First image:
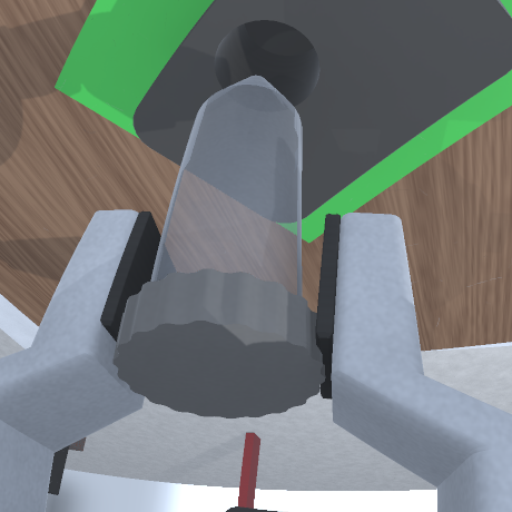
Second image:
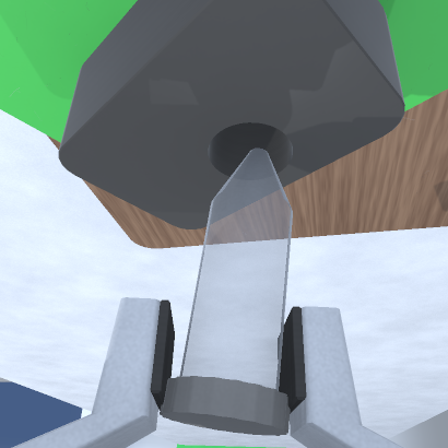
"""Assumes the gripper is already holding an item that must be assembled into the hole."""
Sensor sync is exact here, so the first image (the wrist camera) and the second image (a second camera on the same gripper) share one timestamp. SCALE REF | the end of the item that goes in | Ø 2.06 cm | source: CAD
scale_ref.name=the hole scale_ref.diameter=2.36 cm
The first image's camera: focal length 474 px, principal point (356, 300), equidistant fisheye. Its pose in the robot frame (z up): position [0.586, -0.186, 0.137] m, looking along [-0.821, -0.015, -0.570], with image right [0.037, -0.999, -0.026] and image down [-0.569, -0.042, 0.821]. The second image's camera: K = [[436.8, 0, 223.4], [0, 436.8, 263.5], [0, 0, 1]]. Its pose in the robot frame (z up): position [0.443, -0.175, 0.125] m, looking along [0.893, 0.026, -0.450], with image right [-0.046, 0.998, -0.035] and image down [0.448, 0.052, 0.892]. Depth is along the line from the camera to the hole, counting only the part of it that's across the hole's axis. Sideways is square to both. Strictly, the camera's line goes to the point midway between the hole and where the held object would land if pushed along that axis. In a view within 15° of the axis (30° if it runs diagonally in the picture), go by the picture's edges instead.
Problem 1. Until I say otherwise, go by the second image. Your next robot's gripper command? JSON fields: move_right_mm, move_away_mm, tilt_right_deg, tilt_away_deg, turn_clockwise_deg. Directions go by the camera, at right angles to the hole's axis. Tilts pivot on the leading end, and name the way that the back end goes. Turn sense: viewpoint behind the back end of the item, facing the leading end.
{"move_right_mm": -2.3, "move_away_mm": 2.7, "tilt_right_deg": 6, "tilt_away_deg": 0, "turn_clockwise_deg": 0}
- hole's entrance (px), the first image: (266, 68)
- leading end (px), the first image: (256, 85)
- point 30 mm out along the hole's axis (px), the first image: (237, 148)
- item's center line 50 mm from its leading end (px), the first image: (230, 256)
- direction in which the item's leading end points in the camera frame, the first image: [-0.08, -0.81, 0.58]
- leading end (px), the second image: (258, 154)
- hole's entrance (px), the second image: (250, 153)
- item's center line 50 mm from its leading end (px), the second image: (235, 332)
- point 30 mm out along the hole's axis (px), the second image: (249, 248)
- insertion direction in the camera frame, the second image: [0.03, -0.89, 0.45]
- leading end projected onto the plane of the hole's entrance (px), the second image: (258, 147)
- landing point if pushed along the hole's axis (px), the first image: (258, 79)
